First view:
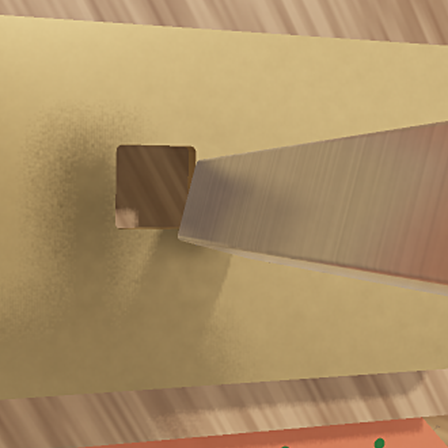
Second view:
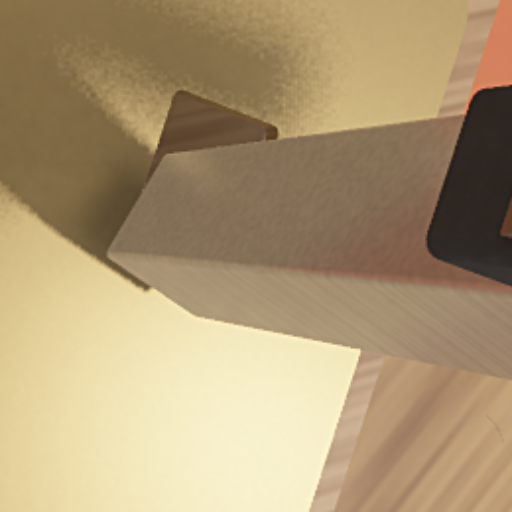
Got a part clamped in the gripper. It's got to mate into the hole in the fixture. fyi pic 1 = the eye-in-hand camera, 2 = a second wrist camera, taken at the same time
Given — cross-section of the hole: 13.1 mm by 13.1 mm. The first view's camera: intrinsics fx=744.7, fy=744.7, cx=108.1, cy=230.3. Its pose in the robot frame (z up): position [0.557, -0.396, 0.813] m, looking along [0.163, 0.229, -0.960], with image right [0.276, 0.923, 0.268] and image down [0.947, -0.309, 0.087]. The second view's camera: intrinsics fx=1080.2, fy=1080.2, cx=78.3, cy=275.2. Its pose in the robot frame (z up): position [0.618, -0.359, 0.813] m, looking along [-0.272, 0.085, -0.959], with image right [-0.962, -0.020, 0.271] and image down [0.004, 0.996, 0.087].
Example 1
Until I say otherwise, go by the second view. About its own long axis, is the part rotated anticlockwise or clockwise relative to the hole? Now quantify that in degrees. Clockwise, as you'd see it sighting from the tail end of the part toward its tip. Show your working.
Across its tip, its midline runs from (152, 287) to (213, 185)
Matched to the hole, that would run from (165, 294) to (200, 178)
So it's rolled about 15° clockwise
Answer: clockwise, 15°

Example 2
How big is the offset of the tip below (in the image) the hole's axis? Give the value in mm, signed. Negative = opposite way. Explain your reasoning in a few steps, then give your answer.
Tip at (183, 236), hole at (210, 165)
Gap along the axis ≈ 6.6 mm
Pushed straight in, it lands at (160, 232)
Its miss has a component of 70.3 px toward the bottom of the picture
Scale that way ≈ 9.23 px/mm
Offset = 70.3 / 9.23 = 7.6 mm
Answer: 7.6

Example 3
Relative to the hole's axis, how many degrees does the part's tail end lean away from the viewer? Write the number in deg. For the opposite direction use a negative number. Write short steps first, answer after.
Tip at (183, 236)
30 mm back along its center line: (349, 242)
If it were straight, that would be at (327, 256)
The difference has a component of 21.4 px away from the viewer
At about 11.8 px/mm, that's 21.4 / 11.8 = 1.8 mm
Its tail end leans asin(1.8 / 30) = 3° that way, so its tip points toward the viewer
Answer: 3

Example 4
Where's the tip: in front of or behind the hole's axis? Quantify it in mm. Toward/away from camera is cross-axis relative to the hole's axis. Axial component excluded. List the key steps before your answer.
The second view: tip at (183, 236), hole at (210, 165)
The first view: tip at (225, 209), hole at (156, 187)
Let g be the gap along the axis, d the offset away from the second view's camera, and s the offset downward in the second view
s ≈ 7.6 mm
In the second view it looks -2.9 mm out along the axis: 0.39 g + 0.92 d - 0.08 s = -2.9
In the first view it looks 10.7 mm out along the axis: 0.33 g - 0.33 d + 0.88 s = 10.7
Solving: g = 6.8 mm, d = -5.4 mm
Answer: in front, 5.4 mm

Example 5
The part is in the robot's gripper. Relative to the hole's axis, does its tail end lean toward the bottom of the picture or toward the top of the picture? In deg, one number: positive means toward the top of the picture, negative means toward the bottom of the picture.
2

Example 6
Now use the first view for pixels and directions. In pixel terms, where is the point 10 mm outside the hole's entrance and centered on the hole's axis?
(179, 189)

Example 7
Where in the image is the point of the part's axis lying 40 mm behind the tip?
(374, 214)

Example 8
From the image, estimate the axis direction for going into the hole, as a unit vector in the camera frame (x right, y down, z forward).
[-0.27, -0.09, 0.96]

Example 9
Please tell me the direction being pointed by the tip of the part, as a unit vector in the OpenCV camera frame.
[-0.22, -0.04, 0.98]

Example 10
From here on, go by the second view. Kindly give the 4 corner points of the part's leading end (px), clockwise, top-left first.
(166, 151), (258, 217), (199, 319), (104, 255)

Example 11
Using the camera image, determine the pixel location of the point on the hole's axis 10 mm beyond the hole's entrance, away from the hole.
(249, 164)

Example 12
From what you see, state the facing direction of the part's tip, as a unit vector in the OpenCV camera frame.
[-0.33, -0.05, 0.94]

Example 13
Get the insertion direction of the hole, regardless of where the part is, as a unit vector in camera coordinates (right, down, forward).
[-0.27, -0.09, 0.96]

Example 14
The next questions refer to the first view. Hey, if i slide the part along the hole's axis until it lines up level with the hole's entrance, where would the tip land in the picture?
(207, 207)
